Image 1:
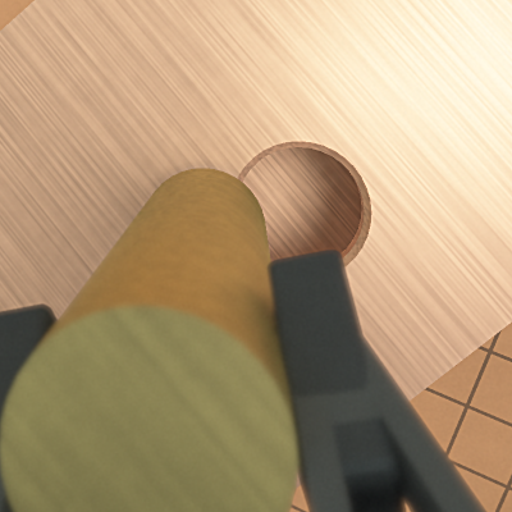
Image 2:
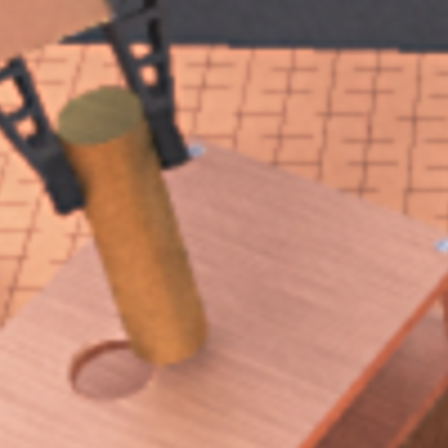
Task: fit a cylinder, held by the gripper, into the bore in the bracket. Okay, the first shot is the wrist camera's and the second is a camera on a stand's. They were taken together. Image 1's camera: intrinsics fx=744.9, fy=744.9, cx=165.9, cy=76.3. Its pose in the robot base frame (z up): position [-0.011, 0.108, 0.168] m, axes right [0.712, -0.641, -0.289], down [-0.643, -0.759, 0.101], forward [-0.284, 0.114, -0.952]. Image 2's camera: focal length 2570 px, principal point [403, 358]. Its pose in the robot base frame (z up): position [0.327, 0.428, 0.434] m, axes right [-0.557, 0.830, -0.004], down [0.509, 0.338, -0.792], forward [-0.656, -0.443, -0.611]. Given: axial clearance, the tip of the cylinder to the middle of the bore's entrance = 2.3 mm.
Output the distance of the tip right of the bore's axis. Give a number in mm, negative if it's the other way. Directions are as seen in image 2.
+15.3

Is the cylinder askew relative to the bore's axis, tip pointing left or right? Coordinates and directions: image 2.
Right

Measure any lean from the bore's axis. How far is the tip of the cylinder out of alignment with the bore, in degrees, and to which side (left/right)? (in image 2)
3 degrees, right

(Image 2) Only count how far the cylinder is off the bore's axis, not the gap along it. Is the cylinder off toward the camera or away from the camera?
away from the camera

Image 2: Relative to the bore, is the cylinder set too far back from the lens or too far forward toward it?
Too far back from the lens, 3.5 mm.

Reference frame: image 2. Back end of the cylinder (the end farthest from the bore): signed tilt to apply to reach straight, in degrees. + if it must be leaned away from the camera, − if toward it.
-2°
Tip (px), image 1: [203, 230]
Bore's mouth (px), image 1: [299, 211]
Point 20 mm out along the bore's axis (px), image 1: [303, 234]
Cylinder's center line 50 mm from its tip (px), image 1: [174, 341]
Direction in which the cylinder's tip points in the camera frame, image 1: [0.10, -0.01, 0.99]
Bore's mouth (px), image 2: [112, 366]
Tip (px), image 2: [169, 334]
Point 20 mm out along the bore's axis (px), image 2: [96, 310]
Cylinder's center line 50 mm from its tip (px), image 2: [120, 184]
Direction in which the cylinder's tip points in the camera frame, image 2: [0.16, 0.69, 0.71]
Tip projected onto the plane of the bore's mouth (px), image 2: [171, 341]
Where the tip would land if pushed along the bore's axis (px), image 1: [204, 227]

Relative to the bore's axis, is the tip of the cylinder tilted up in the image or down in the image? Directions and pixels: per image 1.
Up

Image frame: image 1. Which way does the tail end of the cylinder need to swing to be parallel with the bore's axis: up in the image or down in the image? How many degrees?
Up, 2°
